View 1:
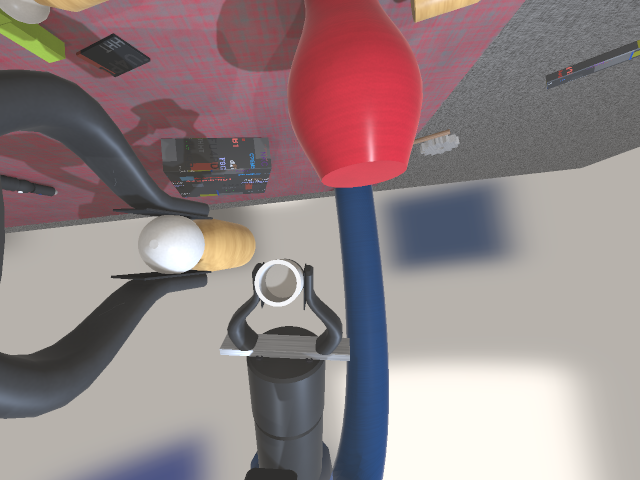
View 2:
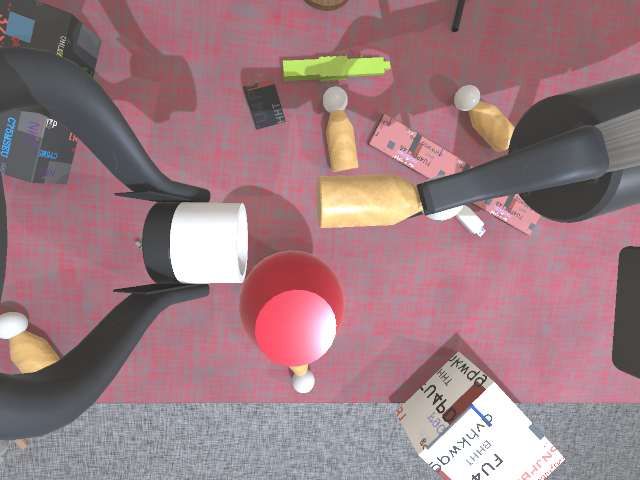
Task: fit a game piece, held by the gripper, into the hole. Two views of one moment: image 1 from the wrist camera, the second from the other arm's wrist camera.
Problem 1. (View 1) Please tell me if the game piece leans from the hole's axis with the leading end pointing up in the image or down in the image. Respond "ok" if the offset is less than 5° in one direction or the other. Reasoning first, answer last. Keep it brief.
Leading end at [234, 245]
50 mm back along its center line: [177, 244]
If it were straight, that would be at [185, 242]
The difference has a component of 2.3 px down in the image
At about 3.07 px/mm, that's 2.3 / 3.07 = 0.7 mm
Its rear end leans asin(0.7 / 50) = 1° that way, so its leading end points up in the image
So: ok

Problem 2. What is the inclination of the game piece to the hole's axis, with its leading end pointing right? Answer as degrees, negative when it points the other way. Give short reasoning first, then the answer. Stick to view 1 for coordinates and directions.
Leading end at [234, 245]
50 mm back along its center line: [177, 244]
If it were straight, that would be at [185, 242]
The difference has a component of 8.1 px left
At about 3.0 px/mm, that's 8.1 / 3.0 = 2.7 mm
Its rear end leans asin(2.7 / 50) = 3° that way, so its leading end points right
So: 3

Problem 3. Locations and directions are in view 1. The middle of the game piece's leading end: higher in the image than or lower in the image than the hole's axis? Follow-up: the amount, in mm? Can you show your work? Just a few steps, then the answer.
Leading end at [234, 245], hole at [277, 283]
Gap along the axis ≈ 27.6 mm
Pushed straight in, it lands at [250, 246]
Its miss has a component of 36.7 px up in the image
Scale that way ≈ 1.75 px/mm
Offset = 36.7 / 1.75 = 21.0 mm
So: Higher, 21.0 mm

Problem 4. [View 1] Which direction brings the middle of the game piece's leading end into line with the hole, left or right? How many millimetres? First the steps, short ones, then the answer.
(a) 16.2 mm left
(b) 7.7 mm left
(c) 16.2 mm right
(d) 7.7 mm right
Leading end at [234, 245], hole at [277, 283]
Gap along the axis ≈ 27.6 mm
Pushed straight in, it lands at [250, 246]
Its miss has a component of 28.0 px left
Scale that way ≈ 1.73 px/mm
Offset = 28.0 / 1.73 = 16.2 mm
So: c
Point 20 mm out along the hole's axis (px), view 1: [270, 287]
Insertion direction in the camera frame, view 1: [0.05, 0.04, 1.00]
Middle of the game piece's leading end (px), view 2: [318, 202]
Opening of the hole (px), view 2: [242, 243]
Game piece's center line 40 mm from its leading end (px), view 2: [412, 199]
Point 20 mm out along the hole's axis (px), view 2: [302, 243]
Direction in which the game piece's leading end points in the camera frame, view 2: [-1.00, 0.05, -0.09]
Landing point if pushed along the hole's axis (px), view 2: [250, 201]
